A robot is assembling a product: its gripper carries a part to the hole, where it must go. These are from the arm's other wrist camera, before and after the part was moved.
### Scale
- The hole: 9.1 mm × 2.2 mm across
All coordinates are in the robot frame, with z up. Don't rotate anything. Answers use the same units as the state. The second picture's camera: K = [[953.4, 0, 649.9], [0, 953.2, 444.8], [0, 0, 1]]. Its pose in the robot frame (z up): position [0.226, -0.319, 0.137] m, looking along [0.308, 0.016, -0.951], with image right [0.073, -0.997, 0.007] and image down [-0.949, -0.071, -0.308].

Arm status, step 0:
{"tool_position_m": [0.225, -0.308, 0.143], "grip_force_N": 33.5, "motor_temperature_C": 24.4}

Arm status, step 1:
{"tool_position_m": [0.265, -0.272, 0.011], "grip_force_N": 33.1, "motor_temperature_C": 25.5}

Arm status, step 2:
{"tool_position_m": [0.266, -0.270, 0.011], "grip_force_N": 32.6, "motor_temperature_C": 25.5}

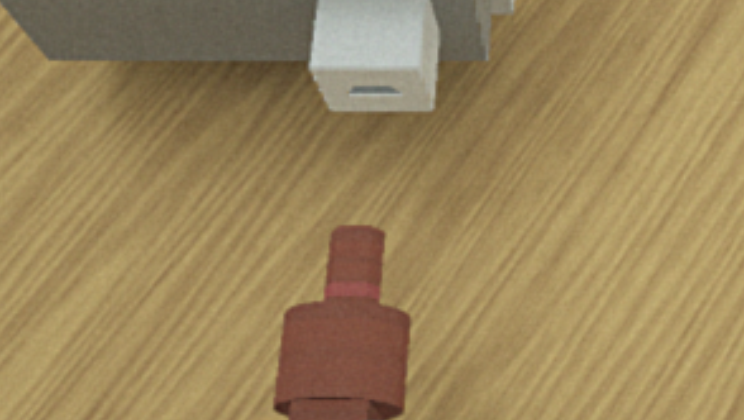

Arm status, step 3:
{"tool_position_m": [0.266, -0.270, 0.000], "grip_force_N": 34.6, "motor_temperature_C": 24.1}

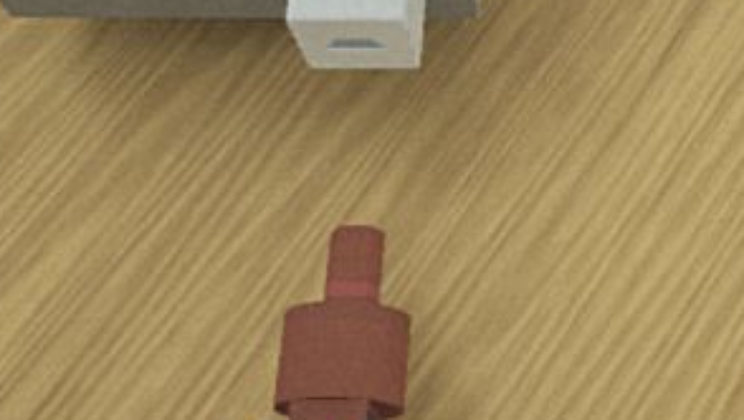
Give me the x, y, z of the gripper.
[0.266, -0.270, 0.000]
